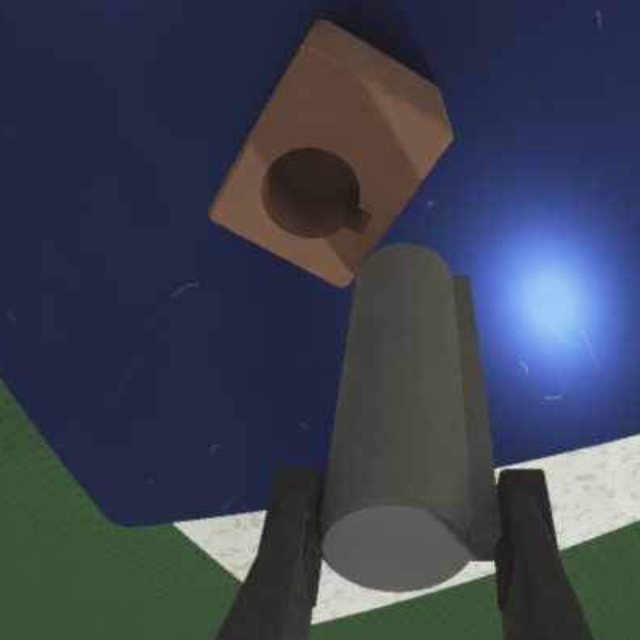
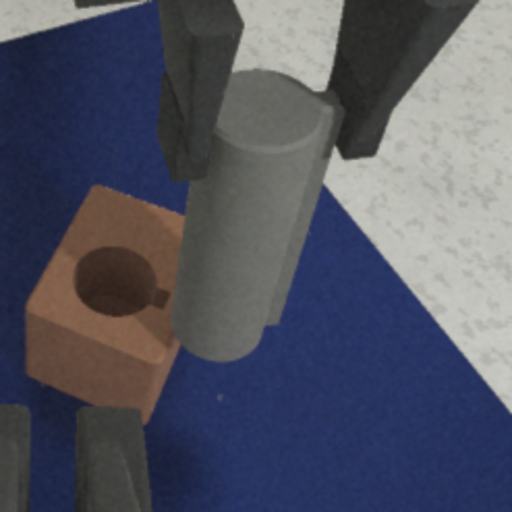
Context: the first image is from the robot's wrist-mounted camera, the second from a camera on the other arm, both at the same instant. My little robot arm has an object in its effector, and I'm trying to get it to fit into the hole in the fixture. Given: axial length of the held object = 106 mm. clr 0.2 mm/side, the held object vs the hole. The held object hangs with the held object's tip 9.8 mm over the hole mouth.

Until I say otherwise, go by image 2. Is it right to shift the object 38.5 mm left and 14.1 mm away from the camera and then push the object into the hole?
No. Swing the object's back end 3 degrees right, pivoting on its leading end. Roll it 33 degrees clockwise, as seen from its back end. Then make that move, and slide it straight in.
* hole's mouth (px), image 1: [310, 194]
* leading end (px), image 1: [404, 284]
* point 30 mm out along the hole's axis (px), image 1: [300, 238]
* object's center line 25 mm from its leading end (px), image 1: [403, 327]
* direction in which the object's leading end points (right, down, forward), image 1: [0.05, -0.52, 0.85]
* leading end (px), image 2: [215, 323]
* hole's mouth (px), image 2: [114, 280]
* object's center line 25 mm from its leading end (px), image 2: [224, 282]
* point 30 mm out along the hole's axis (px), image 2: [121, 233]
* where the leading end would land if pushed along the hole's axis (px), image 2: [211, 337]
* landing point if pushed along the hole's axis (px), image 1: [403, 269]
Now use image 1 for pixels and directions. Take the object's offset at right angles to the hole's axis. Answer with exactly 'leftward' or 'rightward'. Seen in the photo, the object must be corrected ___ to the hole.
leftward
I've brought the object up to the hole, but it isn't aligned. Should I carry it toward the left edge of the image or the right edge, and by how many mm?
The left edge, 32.2 mm
